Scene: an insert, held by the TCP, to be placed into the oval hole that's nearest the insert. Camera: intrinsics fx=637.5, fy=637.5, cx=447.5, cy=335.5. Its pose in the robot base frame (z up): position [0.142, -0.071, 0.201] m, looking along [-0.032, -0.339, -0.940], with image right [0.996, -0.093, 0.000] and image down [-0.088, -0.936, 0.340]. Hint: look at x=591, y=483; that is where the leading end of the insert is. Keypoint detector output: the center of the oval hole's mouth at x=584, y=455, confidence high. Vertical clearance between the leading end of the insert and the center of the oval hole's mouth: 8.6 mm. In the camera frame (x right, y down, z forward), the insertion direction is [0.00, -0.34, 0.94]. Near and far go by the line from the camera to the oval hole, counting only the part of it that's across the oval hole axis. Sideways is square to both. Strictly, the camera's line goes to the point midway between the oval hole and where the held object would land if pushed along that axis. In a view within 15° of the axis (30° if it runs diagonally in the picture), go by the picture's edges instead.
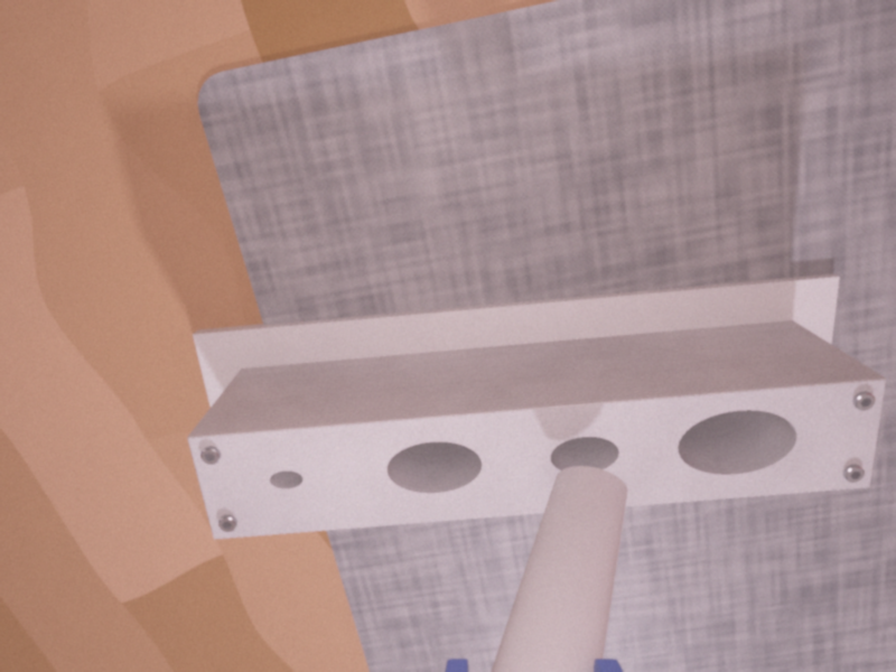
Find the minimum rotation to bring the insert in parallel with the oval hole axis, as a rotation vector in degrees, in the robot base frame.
[0, 19, 0]
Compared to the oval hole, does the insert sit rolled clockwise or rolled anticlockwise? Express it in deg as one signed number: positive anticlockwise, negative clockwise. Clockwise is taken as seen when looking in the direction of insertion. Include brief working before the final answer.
Across its tip, its midline runs from x=561, y=477 to x=622, y=488
Matched to the oval hole, that would run from x=561, y=479 to x=622, y=486
So it's rolled about 5° clockwise
=> -5
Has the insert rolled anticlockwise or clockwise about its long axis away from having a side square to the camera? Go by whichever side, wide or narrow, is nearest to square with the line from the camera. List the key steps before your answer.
Across its tip, its midline runs from x=561, y=477 to x=622, y=488
Square to the camera, that would run from x=561, y=474 to x=622, y=491
So it's rolled about 7° anticlockwise
=> Anticlockwise
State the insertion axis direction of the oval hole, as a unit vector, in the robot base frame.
[0.00, 0.00, -1.00]
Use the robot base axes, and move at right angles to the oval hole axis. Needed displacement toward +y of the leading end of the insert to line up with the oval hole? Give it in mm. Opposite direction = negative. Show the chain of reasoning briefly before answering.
Move to the right ≈ 0.9 mm, along [0.96, 0.29, 0.00]
Move further from the camera ≈ -2.9 mm, along [0.29, -0.96, 0.00]
y: 0.9 × 0.29 + -2.9 × -0.96 = 3.0 mm
=> 3.0
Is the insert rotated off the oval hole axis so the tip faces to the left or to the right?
Right
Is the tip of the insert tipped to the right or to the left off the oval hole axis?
Right
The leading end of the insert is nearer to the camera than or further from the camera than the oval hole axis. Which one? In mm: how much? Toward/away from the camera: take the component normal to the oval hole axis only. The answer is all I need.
Further, 2.9 mm
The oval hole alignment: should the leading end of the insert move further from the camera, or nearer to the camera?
Nearer
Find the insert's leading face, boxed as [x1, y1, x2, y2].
[561, 467, 623, 498]
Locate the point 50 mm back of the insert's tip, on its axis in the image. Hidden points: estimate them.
x=556, y=630
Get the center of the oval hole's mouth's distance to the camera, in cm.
17.8 cm
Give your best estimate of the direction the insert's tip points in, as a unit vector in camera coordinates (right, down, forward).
[0.33, -0.35, 0.87]
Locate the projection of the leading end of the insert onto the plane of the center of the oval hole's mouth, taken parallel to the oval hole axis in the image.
x=584, y=465
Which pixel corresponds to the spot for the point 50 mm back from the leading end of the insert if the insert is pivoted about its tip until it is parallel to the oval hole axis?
x=649, y=634
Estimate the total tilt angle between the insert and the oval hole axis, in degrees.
19°
